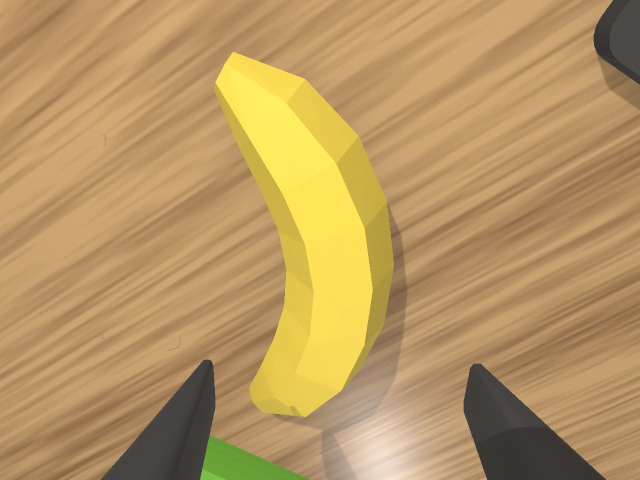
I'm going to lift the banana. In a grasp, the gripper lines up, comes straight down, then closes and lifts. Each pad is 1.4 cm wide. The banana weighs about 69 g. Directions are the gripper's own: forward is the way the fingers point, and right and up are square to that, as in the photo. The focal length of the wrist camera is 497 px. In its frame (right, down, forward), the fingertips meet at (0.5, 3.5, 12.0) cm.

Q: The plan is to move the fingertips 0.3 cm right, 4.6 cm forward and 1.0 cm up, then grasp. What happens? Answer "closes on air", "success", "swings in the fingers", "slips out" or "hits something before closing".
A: success

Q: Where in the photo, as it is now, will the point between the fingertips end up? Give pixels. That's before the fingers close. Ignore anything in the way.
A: (342, 262)

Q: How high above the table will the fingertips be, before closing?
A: 1.0 cm
